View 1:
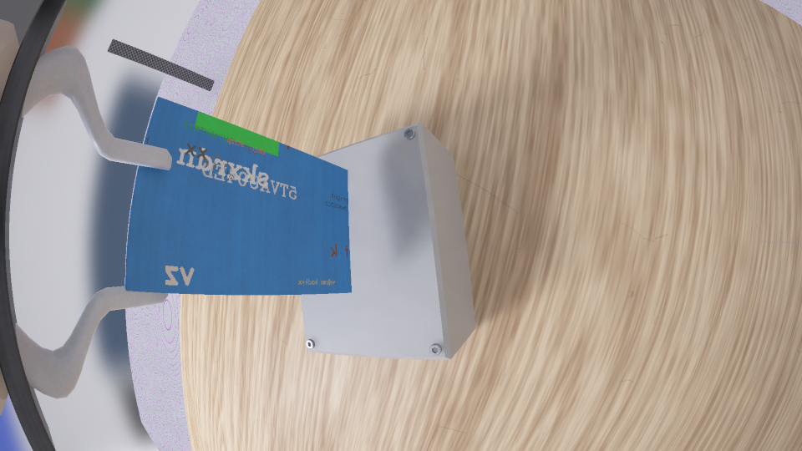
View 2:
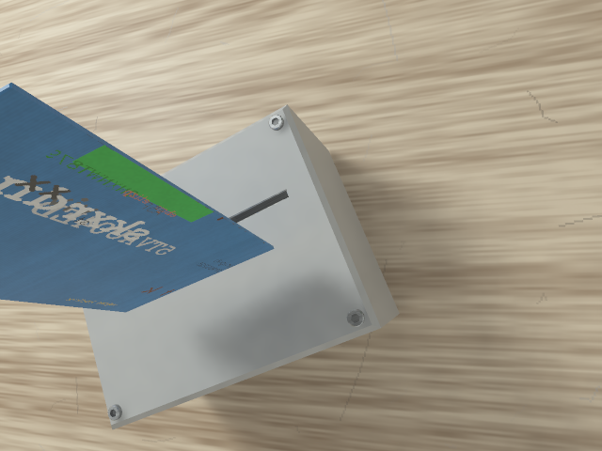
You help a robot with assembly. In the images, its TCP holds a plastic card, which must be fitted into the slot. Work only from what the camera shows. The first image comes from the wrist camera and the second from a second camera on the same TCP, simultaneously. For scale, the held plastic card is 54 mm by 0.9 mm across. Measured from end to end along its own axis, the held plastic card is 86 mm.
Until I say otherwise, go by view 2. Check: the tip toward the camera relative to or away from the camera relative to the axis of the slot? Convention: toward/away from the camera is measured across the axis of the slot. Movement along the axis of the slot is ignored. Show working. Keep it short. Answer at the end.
View 2: tip at (197, 280), slot at (218, 227)
View 1: tip at (348, 229), slot at (334, 223)
Let g be the gap along the axis, d the offset away from view 2's camera, and s the offset downward in view 2
s ≈ 18.1 mm
In view 2 it looks 2.5 mm out along the axis: 0.52 g + 0.85 d - 0.1 s = 2.5
In view 1 it looks 1.6 mm across the axis (down is positive): 0.97 d + 0.24 s = 1.6
Solving: g = 12.9 mm, d = -2.8 mm
=> Toward
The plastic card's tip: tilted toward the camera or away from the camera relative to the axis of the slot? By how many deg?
Away, 1 degree
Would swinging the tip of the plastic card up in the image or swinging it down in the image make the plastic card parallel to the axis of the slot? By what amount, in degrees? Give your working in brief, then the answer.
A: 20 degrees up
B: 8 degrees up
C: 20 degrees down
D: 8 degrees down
Tip at (197, 280)
50 mm back along its center line: (70, 245)
If it were straight, that would be at (58, 281)
The difference has a component of 36.6 px up in the image
At about 4.98 px/mm, that's 36.6 / 4.98 = 7.3 mm
Its tail end leans asin(7.3 / 50) = 8° that way, so its tip points down in the image
=> B
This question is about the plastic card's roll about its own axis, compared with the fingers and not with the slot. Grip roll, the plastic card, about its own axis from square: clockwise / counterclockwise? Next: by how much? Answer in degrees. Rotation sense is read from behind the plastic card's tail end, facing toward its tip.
Counterclockwise, 10 degrees
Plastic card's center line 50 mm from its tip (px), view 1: (244, 207)
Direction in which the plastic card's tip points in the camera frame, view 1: [0.53, 0.14, 0.83]
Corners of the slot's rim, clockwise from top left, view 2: (154, 255), (285, 190), (288, 196), (156, 261)
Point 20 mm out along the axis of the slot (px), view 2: (184, 220)
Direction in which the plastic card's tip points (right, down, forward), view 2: [0.29, 0.26, 0.92]
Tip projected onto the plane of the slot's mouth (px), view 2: (218, 280)
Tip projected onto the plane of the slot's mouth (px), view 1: (364, 230)
